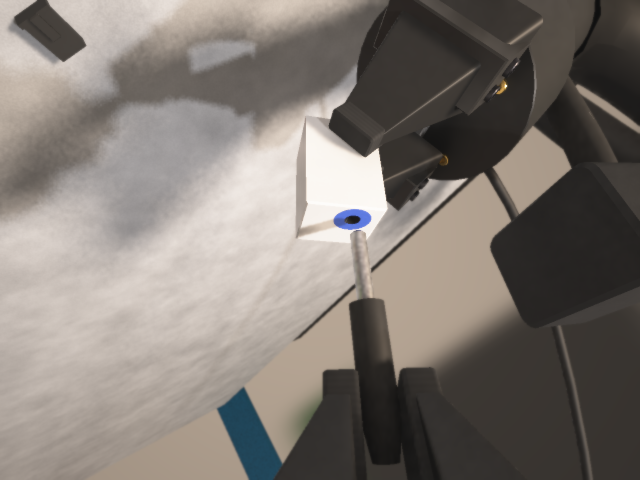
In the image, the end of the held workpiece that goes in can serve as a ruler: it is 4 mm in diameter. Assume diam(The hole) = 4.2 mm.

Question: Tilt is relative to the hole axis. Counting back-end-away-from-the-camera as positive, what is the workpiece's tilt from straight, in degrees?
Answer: 2 degrees
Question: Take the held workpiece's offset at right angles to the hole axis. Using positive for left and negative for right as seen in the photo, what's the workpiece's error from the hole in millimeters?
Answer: -1.0 mm
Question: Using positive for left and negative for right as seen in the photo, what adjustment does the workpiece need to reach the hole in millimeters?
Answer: +1.0 mm
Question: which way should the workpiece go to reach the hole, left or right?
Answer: left
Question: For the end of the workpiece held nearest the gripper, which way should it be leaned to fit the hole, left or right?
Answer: left
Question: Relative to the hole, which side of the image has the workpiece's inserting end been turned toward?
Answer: Left
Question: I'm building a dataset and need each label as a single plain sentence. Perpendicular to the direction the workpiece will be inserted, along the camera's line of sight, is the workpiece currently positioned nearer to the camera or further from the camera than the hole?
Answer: It is positioned nearer to the camera.
